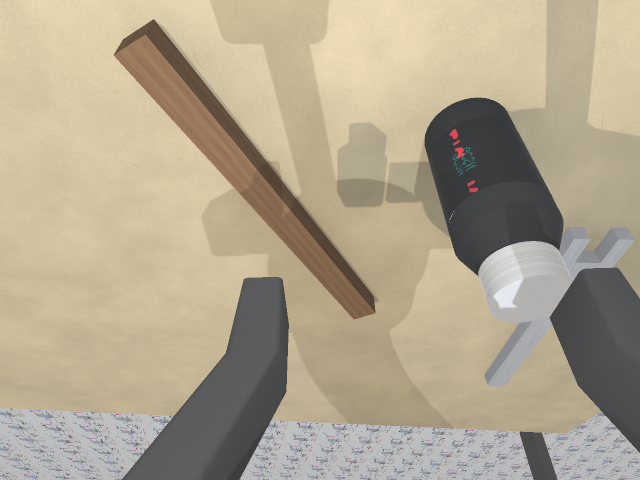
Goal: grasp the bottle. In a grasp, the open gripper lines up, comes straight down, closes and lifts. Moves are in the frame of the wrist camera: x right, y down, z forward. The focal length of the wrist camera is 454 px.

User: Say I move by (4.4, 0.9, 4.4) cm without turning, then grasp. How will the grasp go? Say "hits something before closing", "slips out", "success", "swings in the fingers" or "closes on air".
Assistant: success

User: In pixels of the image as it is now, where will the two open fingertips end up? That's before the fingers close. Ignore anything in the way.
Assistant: (417, 310) and (620, 305)

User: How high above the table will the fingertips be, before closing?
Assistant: 8.9 cm
